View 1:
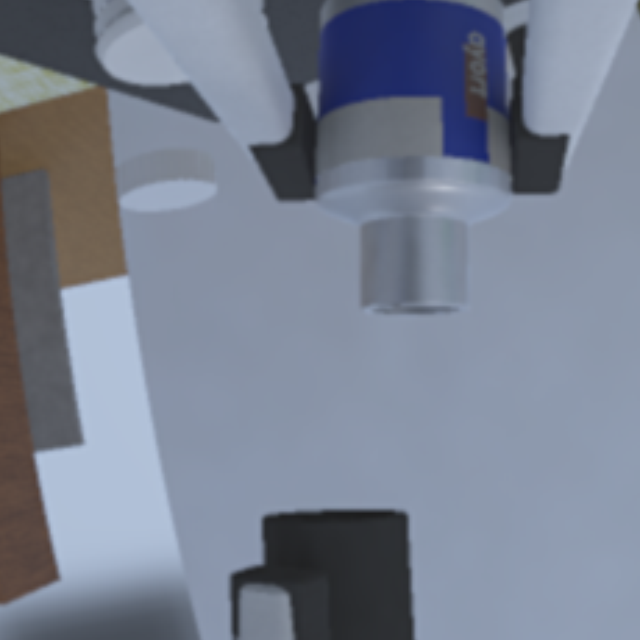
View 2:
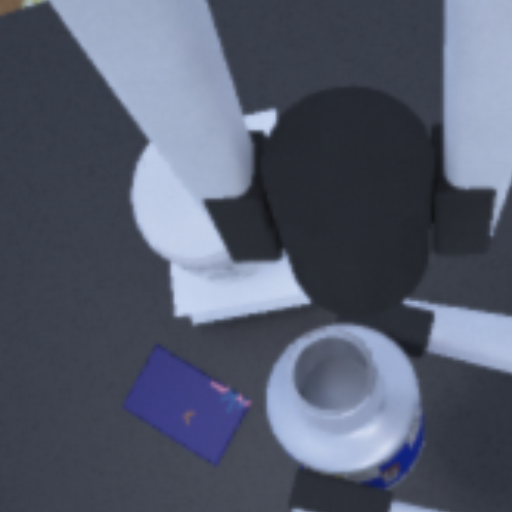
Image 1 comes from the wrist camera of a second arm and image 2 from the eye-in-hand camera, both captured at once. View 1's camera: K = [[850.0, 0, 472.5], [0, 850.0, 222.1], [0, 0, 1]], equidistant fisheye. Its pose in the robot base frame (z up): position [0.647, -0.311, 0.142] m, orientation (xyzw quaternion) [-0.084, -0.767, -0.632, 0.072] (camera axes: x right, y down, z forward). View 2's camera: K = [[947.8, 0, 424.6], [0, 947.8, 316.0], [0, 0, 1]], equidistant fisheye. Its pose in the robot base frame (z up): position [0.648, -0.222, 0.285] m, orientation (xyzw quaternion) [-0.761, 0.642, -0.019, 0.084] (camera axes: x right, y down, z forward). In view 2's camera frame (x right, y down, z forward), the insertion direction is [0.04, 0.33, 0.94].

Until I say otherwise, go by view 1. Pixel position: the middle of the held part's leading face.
(334, 514)

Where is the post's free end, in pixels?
(415, 310)

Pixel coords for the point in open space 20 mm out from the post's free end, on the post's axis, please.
(418, 452)

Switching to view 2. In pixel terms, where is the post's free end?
(330, 373)

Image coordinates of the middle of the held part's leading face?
(358, 250)

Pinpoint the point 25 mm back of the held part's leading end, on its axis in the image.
(348, 173)

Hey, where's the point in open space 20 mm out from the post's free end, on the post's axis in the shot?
(313, 335)

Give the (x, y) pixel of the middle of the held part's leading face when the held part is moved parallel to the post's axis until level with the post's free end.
(375, 316)

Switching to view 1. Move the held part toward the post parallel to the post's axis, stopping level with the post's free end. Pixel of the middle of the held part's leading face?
(330, 308)

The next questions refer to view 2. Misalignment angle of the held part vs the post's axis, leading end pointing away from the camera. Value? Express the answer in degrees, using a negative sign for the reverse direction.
3

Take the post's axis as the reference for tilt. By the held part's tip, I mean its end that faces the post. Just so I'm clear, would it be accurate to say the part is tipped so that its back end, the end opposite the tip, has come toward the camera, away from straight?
Yes

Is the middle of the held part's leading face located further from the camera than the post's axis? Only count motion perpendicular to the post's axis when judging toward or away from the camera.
yes

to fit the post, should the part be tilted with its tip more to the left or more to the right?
right

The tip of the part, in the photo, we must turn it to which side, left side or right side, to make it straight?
right

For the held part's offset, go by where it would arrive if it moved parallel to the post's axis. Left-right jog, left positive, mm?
10.3 mm

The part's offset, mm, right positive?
10.3 mm
